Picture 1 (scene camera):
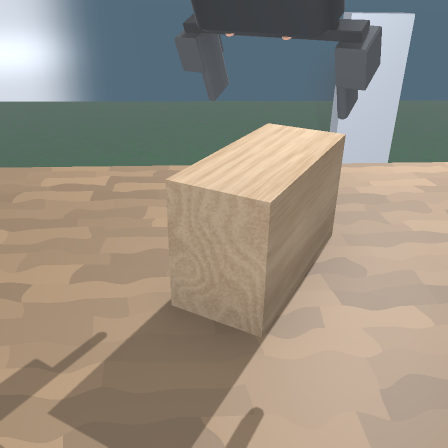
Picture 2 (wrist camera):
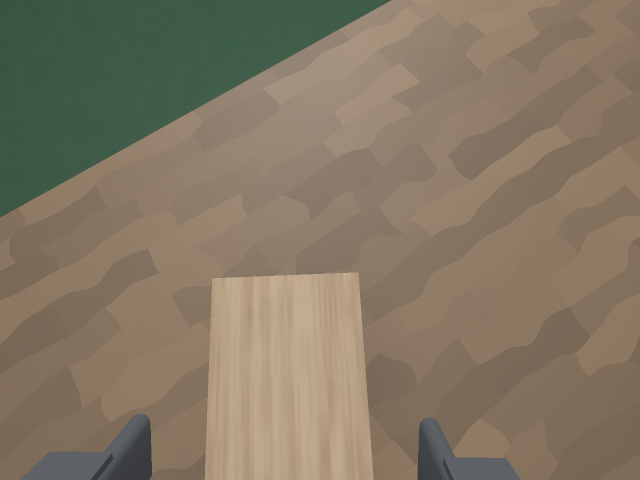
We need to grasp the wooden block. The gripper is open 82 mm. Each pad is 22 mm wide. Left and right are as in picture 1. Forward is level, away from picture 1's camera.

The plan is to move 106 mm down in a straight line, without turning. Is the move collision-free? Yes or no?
No
